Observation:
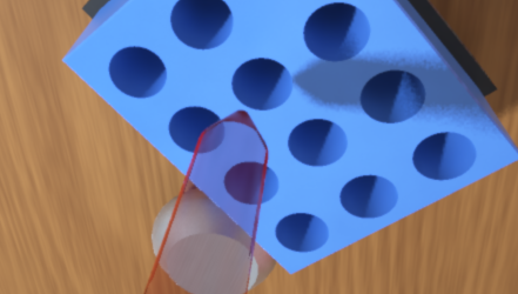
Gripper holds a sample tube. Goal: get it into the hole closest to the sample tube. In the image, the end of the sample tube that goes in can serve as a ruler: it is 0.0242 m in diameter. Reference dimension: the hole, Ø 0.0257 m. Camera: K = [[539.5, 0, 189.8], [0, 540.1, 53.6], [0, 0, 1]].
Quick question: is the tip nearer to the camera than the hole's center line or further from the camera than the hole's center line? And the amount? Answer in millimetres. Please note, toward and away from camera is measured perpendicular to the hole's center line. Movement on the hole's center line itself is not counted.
3 mm nearer

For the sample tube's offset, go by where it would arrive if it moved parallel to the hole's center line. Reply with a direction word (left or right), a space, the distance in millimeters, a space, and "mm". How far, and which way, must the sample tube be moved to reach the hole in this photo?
right 7 mm

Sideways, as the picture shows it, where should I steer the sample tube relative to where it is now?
Further right

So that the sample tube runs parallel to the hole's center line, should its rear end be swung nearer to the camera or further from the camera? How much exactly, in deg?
0 deg

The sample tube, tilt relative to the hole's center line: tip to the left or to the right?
right
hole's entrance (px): x=261, y=84
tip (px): x=241, y=116
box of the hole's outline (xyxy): [231, 57, 292, 110]
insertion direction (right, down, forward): [0.14, -0.45, 0.88]
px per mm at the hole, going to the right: 2.4
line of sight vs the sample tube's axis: 34 deg
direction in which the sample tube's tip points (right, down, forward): [0.22, -0.44, 0.87]
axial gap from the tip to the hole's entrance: 31 mm
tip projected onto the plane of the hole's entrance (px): x=245, y=76
